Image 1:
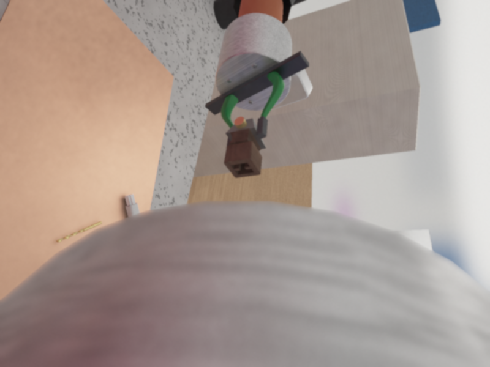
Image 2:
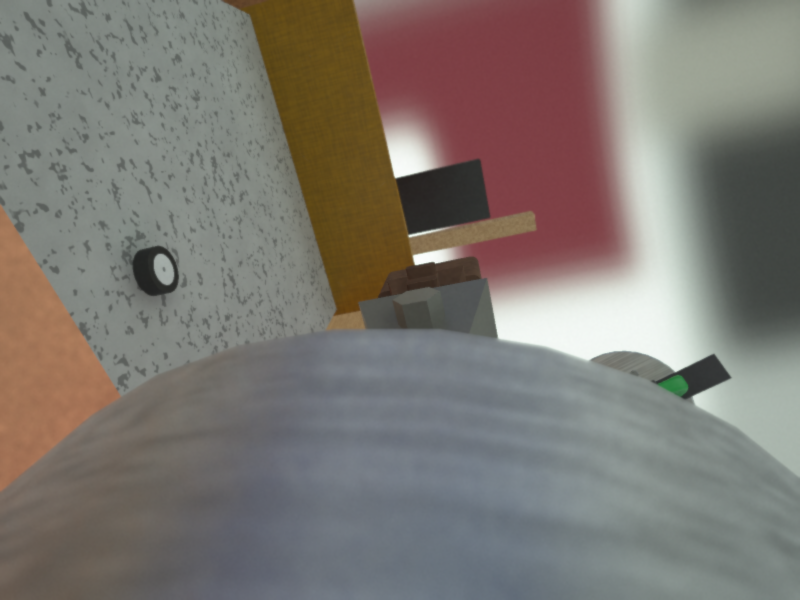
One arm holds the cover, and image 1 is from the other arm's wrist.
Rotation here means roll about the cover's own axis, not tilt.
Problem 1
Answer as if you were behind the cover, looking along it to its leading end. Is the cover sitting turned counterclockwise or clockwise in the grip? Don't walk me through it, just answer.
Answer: Counterclockwise
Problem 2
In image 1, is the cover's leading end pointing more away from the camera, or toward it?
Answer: Toward
